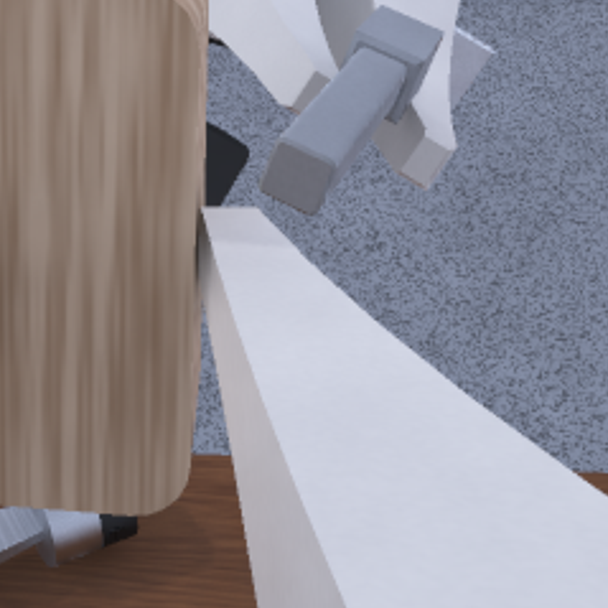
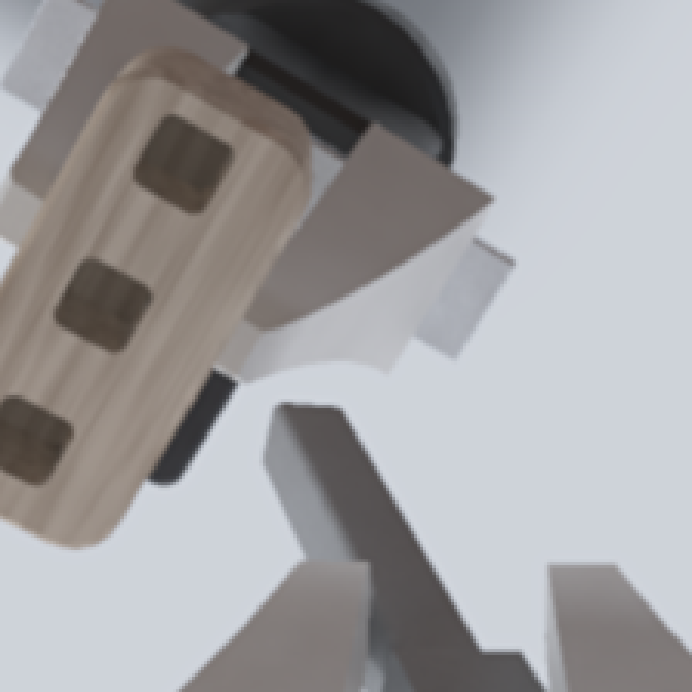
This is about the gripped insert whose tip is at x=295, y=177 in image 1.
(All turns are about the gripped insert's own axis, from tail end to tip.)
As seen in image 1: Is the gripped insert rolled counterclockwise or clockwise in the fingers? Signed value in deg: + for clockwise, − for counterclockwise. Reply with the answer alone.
-14
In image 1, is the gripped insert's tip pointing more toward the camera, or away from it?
Toward
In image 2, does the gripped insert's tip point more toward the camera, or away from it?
Away
